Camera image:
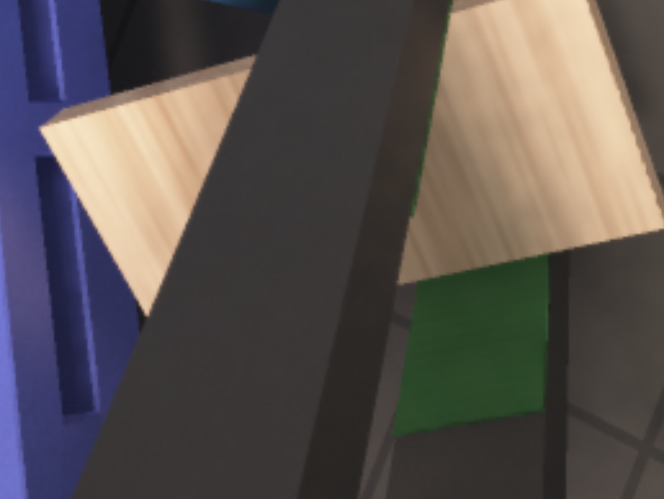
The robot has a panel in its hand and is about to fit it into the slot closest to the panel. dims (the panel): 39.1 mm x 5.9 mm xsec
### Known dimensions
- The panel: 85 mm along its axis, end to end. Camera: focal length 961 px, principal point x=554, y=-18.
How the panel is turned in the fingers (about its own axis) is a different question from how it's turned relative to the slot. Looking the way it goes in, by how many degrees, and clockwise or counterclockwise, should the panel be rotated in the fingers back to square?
It should be rotated 16.3° counterclockwise back to square.

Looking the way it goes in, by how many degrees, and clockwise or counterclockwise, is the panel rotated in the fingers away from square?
It's rotated 16.3° clockwise away from square.

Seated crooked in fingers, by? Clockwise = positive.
+16.3°

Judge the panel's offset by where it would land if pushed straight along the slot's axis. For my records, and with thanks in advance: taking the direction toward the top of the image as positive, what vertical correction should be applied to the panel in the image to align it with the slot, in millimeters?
-7.4 mm

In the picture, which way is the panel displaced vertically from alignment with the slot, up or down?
Up

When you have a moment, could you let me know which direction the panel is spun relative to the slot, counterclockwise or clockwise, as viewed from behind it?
Counterclockwise

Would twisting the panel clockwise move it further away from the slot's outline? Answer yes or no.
No

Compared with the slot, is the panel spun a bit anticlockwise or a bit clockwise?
anticlockwise

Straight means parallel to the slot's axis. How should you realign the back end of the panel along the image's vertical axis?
Tilt it down

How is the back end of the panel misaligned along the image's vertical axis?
Tilted up

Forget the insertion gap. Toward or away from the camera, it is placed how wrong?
Too far away from the camera

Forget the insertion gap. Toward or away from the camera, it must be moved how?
Toward the camera
